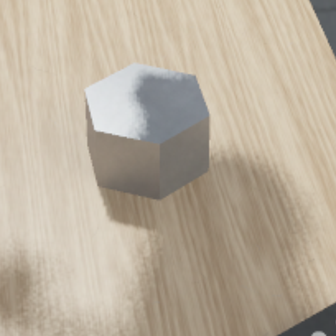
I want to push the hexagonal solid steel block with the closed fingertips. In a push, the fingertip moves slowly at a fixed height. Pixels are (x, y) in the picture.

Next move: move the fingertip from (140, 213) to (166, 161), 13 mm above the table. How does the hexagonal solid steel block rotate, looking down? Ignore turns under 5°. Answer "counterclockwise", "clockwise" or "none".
counterclockwise
